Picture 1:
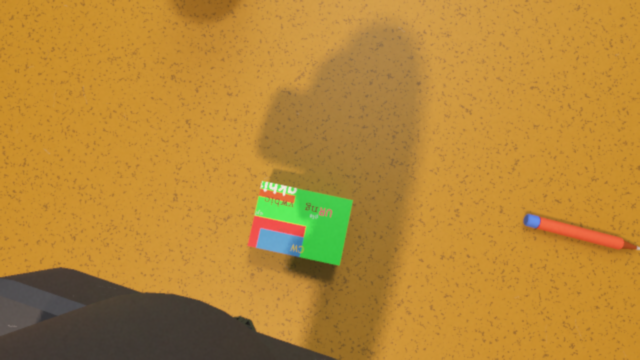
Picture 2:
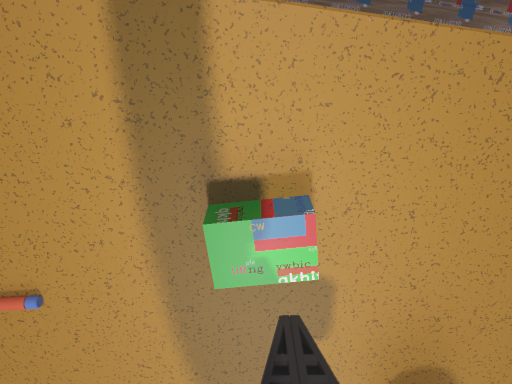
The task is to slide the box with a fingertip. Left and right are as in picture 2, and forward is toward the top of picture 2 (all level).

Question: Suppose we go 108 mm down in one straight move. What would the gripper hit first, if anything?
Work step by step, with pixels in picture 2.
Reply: Path of the gripper's tip: [288, 327] to [271, 189]
Height above the table: 155 mm to 47 mm
Nothing is in the way.
Answer: Nothing
